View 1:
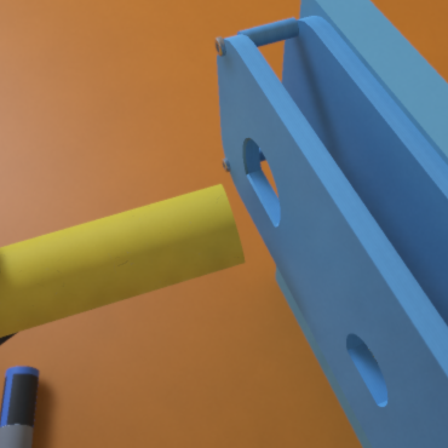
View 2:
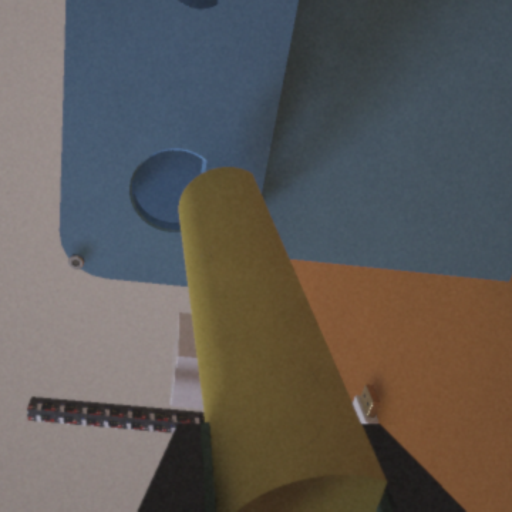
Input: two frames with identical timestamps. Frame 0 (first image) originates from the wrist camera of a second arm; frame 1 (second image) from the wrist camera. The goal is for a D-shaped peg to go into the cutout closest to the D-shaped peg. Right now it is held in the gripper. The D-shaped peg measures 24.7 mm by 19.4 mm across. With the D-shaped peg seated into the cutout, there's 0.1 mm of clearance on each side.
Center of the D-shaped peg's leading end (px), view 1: (232, 223)
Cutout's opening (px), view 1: (260, 183)
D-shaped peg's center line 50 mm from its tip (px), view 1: (68, 272)
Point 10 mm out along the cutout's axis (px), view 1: (227, 194)
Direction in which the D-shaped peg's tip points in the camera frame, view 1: [0.95, -0.29, 0.09]
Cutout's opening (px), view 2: (174, 191)
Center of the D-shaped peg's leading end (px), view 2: (224, 207)
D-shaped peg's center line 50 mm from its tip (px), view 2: (267, 358)
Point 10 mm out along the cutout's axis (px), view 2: (174, 206)
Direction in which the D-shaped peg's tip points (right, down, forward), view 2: [-0.07, -0.46, 0.88]
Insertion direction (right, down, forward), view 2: [0.00, -0.35, 0.94]
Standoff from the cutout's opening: 9.3 mm
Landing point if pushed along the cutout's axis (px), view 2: (221, 193)
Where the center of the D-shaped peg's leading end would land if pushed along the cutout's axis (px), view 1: (261, 213)

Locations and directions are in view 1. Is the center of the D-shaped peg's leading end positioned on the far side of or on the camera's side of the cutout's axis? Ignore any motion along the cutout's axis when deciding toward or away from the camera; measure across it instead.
Far side

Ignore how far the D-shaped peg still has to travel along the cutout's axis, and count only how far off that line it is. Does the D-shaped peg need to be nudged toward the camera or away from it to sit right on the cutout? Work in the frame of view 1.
Toward it

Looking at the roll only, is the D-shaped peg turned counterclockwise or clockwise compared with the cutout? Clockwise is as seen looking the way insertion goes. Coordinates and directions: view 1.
Counterclockwise

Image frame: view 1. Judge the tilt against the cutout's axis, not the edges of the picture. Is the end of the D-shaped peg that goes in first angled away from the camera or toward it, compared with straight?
toward

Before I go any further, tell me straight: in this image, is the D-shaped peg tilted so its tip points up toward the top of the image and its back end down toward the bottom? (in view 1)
No

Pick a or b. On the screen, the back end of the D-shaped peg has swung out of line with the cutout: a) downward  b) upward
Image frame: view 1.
b

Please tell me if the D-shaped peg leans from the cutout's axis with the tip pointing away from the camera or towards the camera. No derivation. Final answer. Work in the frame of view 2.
Towards

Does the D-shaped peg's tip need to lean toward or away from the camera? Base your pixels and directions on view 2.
It needs to lean away from the camera.
